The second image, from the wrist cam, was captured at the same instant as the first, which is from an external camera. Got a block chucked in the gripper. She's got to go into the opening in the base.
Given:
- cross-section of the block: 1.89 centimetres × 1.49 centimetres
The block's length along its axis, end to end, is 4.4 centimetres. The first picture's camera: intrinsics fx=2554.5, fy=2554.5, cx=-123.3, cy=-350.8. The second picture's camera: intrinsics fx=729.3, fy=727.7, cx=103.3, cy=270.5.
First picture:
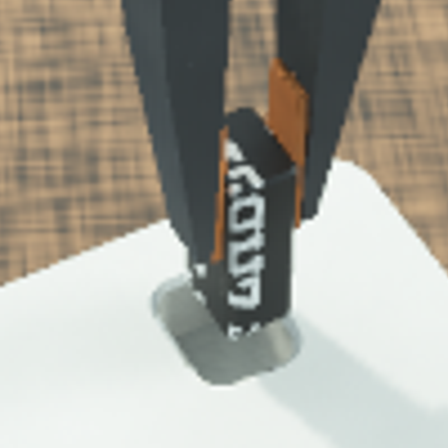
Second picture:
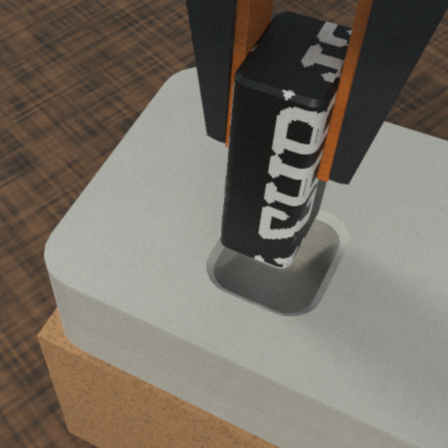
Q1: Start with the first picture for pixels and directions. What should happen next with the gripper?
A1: It's lined up and straight, so guide it straight in.
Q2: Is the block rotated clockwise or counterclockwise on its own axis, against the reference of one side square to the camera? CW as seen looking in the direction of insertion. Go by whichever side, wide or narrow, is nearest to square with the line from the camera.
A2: counterclockwise
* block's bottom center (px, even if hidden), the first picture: (237, 293)
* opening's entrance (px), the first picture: (225, 321)
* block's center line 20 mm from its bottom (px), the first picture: (239, 229)
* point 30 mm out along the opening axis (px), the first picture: (228, 224)
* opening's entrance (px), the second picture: (277, 251)
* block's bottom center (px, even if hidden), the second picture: (269, 225)
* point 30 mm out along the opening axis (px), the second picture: (297, 152)
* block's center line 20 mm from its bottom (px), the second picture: (281, 158)
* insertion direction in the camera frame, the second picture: [0.08, 0.56, 0.83]
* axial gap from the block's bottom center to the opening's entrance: 7 mm
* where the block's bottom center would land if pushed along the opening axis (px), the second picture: (266, 246)
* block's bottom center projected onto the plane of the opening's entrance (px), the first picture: (236, 316)
